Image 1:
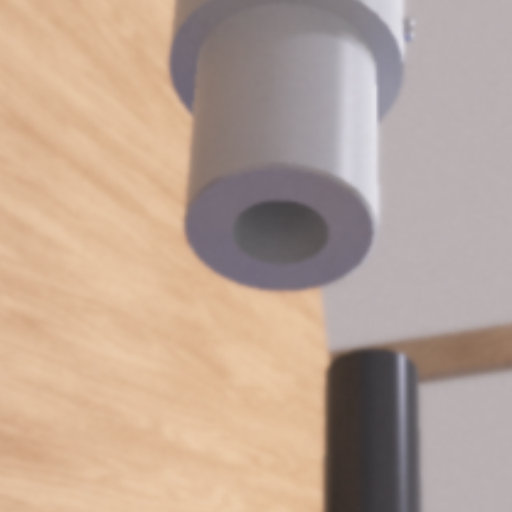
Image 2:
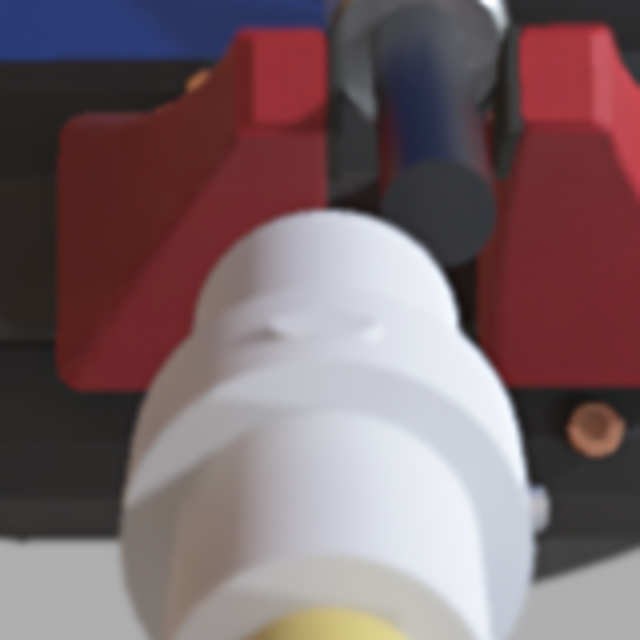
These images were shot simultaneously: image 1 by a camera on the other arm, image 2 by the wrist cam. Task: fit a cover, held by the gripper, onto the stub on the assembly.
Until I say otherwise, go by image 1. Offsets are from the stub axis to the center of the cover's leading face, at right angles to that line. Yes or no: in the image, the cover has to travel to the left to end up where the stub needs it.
No
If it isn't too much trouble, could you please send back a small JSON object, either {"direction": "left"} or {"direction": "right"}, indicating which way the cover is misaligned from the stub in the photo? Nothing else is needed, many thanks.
{"direction": "left"}
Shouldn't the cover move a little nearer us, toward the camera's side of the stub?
No
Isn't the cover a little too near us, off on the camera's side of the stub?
Yes
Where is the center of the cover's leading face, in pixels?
(280,232)
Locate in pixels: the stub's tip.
(371,376)
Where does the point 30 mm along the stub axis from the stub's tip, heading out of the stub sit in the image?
(370,89)
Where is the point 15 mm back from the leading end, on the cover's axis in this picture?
(285,95)
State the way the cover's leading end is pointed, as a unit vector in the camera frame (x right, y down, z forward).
[0.01, 0.77, -0.64]
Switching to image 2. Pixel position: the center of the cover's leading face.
(325,333)
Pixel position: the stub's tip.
(438,213)
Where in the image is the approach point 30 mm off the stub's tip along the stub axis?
(465,419)
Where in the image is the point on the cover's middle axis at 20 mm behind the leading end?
(325,483)
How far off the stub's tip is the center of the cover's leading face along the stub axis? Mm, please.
11.4 mm
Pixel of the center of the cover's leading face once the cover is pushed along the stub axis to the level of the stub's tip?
(324,261)
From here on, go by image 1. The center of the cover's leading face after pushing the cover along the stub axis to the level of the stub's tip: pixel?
(275,352)
